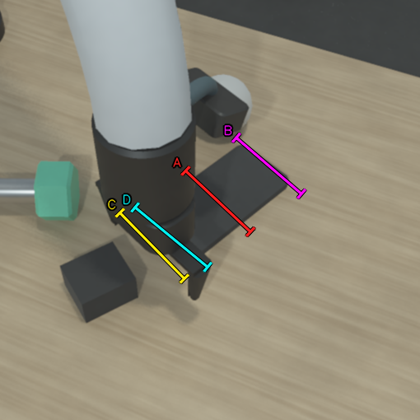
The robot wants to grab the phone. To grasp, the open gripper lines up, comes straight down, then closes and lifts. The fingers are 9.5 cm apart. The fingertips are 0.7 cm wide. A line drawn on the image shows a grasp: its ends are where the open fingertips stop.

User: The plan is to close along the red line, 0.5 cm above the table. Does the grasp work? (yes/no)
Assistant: yes
